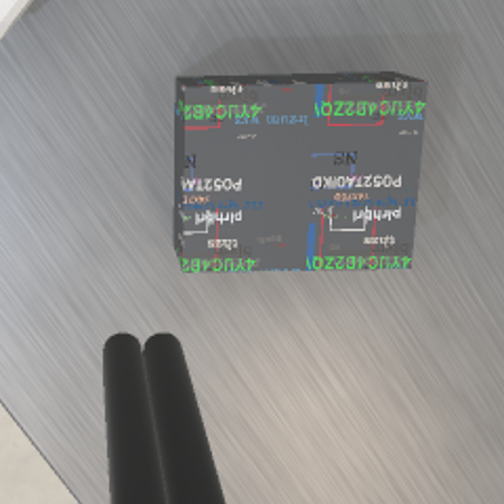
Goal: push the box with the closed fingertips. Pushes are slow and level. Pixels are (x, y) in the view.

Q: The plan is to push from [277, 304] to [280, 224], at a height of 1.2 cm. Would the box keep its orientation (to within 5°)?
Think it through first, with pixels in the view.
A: In the view, it goes mostly up.
The center of mass is at [290, 170]. Projected to the push's height, it's at [287, 167].
The push's line passes through the center of mass.
Pushing up, through the center of mass, slides it with almost no turn.
Answer: Yes
